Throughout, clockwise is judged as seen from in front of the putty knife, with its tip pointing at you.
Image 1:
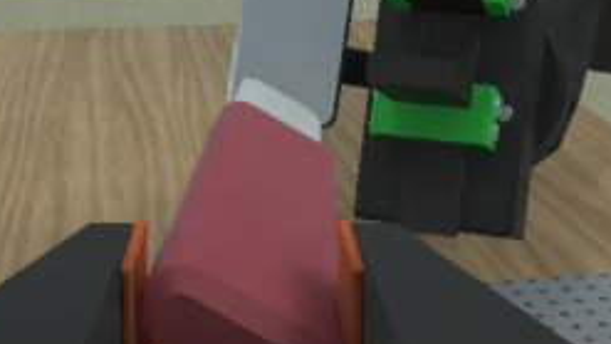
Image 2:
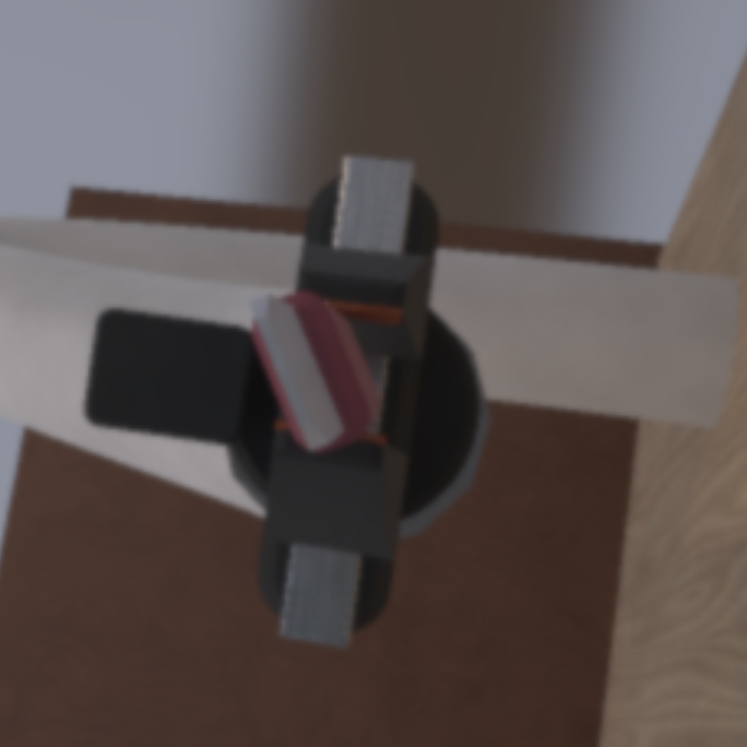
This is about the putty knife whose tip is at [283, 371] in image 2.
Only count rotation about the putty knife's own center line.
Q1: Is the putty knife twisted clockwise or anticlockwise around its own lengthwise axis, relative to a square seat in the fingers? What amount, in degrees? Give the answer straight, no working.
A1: anticlockwise, 30 degrees
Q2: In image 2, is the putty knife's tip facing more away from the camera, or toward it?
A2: toward
